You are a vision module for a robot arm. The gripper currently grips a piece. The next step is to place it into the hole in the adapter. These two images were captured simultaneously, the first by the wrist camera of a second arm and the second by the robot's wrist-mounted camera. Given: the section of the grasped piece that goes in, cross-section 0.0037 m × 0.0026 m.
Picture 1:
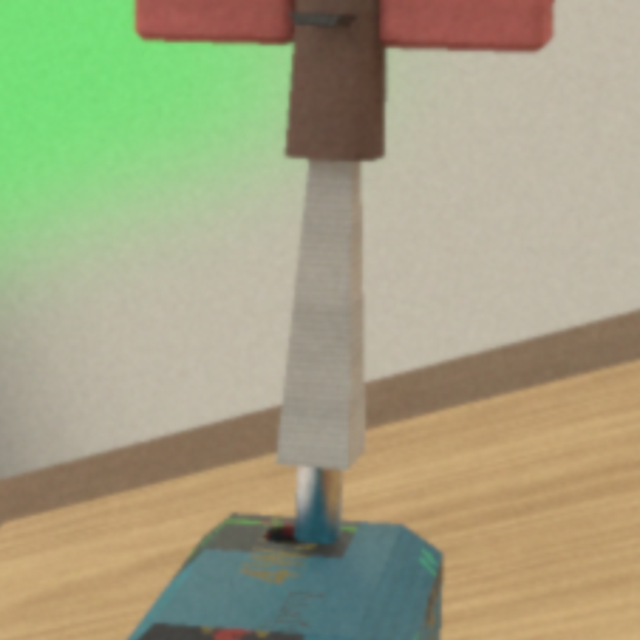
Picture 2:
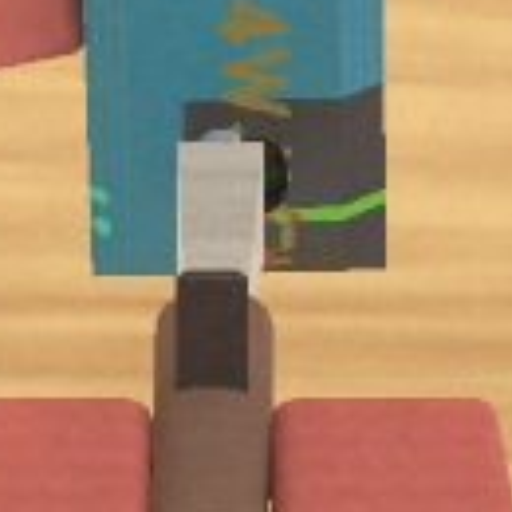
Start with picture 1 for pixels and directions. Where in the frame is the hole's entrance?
(291, 534)

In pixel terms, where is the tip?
(317, 537)

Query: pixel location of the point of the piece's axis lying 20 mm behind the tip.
(333, 200)

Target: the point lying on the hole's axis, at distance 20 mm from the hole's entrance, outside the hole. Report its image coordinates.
(297, 203)

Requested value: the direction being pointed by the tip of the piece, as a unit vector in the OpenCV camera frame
[-0.04, 0.99, 0.13]

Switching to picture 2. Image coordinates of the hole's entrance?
(256, 176)

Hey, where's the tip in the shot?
(221, 161)

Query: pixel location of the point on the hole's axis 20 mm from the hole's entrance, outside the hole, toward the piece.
(262, 342)

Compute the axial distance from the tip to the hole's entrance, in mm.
0.2

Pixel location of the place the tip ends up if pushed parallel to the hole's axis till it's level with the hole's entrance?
(221, 159)

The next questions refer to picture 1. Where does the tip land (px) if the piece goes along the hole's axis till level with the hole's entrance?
(317, 541)

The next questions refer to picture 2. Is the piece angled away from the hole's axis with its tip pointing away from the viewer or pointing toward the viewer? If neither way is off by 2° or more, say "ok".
toward

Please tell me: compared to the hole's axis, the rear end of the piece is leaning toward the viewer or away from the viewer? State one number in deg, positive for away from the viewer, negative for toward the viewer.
3

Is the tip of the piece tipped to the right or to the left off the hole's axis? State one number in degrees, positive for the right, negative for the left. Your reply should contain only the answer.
1

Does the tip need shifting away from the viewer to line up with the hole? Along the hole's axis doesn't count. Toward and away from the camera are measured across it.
yes

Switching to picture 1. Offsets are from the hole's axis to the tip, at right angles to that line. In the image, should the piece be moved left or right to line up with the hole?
Left

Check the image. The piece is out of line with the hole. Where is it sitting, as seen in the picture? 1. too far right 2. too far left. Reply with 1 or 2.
1
